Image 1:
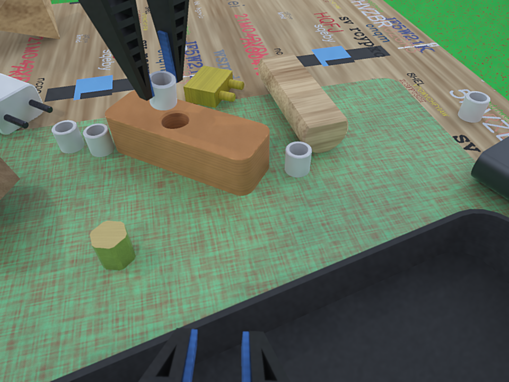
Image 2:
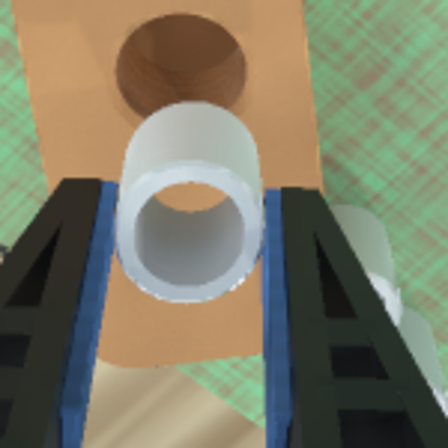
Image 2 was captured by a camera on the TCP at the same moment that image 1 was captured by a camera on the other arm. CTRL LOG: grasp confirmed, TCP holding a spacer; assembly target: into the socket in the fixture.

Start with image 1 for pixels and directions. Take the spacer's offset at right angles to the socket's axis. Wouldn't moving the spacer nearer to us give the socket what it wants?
Yes

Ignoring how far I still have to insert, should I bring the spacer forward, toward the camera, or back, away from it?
I should bring it forward.

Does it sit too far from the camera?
Yes.

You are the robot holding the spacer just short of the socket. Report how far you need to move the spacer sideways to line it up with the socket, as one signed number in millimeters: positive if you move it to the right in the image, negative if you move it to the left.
+4 mm

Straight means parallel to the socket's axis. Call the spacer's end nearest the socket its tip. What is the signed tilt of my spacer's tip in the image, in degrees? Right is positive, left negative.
-5.4°

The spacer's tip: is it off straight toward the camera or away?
Away, by 8.5°.
